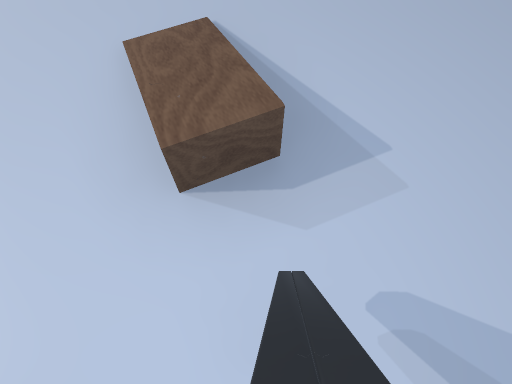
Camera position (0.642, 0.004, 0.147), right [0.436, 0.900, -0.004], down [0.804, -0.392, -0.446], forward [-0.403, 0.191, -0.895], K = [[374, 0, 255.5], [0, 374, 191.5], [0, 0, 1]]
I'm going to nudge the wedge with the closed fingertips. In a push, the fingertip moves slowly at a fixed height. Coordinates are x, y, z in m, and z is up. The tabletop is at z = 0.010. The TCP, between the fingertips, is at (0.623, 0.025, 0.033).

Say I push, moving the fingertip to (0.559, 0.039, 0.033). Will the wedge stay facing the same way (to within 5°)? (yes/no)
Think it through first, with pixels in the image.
The push goes from (290, 280) to (244, 113).
In the image, it goes mostly up.
The center of mass is at (201, 99). Projected to the push's height, it's at (197, 79).
The push's line passes right of the center of mass.
Pushing up, right of the center of mass, turns it counterclockwise.
Answer: no

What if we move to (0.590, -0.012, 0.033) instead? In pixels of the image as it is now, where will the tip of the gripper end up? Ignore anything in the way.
(142, 238)

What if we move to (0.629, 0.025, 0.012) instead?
(294, 312)

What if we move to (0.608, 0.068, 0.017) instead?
(368, 205)

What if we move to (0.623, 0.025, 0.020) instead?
(287, 289)
